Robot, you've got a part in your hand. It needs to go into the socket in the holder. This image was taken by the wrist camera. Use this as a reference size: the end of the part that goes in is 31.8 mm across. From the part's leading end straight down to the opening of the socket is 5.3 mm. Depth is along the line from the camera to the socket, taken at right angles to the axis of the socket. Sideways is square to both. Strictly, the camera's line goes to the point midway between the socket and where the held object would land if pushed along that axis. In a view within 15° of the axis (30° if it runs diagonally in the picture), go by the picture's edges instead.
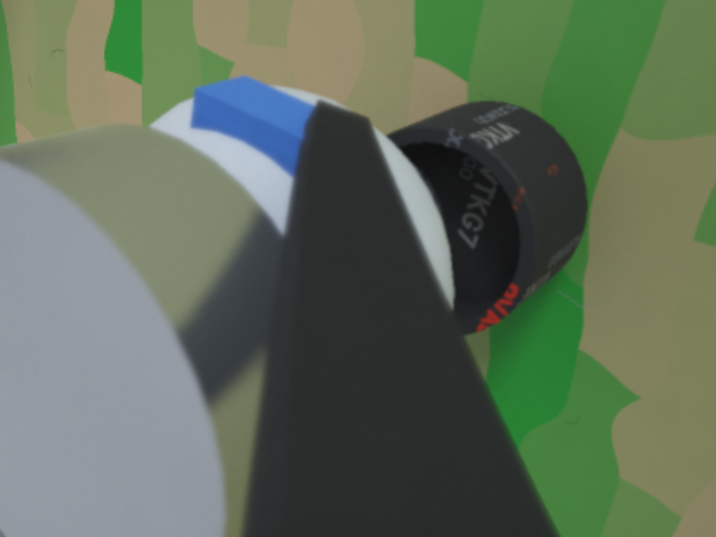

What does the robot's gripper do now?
Shift the part 0.7 cm down in the image and 0.4 cm toward the camera. Then slide it straight in.
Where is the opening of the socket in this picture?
x=429, y=235
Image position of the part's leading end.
x=377, y=222
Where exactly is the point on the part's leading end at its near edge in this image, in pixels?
x=433, y=188
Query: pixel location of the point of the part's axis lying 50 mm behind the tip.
x=187, y=323
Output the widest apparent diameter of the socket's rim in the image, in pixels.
187 px
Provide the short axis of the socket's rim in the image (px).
162 px
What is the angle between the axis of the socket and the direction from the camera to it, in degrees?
32.9°
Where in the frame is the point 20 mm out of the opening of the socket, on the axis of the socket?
x=370, y=271
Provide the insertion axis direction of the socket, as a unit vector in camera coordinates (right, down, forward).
[0.64, -0.37, 0.68]
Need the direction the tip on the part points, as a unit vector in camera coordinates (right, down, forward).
[0.64, -0.37, 0.68]
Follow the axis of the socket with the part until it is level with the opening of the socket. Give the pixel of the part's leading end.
x=392, y=214
